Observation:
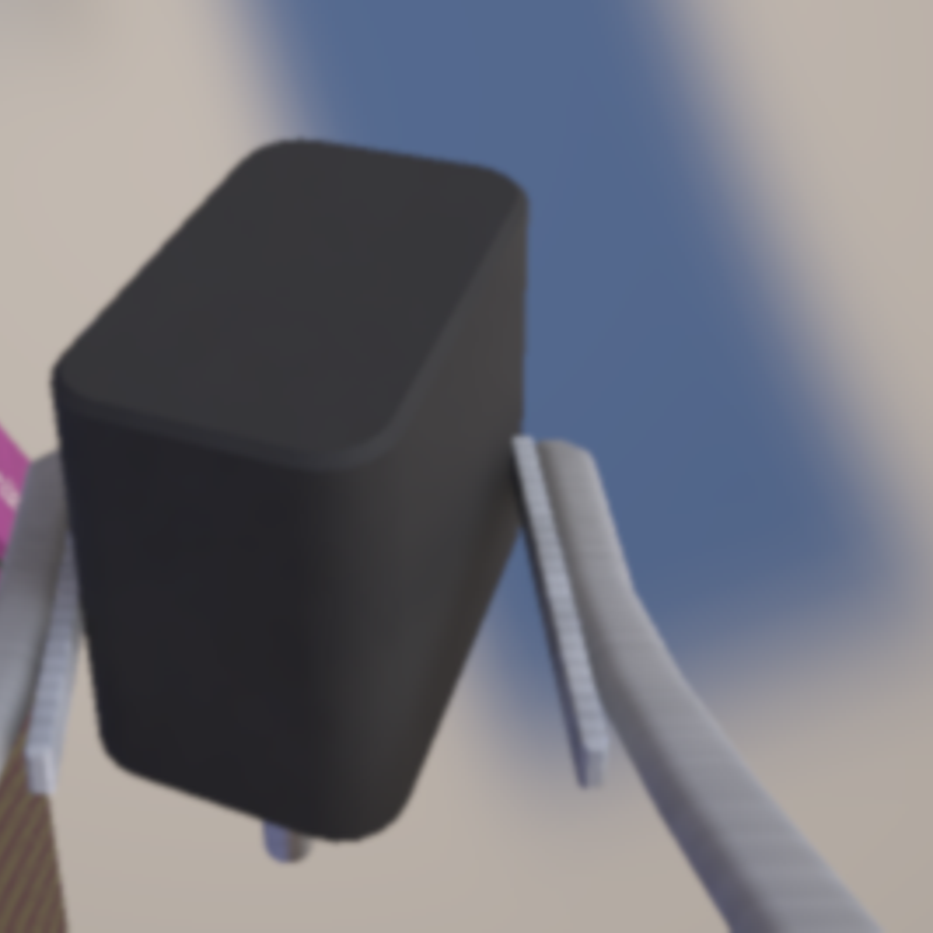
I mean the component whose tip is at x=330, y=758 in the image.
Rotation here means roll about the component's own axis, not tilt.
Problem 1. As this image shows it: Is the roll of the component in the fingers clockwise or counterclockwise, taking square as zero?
Clockwise
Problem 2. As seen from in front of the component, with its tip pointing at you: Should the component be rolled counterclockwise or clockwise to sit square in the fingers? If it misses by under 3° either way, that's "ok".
Clockwise
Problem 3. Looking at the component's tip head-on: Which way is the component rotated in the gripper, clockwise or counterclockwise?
Counterclockwise
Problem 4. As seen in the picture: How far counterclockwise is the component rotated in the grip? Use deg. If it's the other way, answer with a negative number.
-23
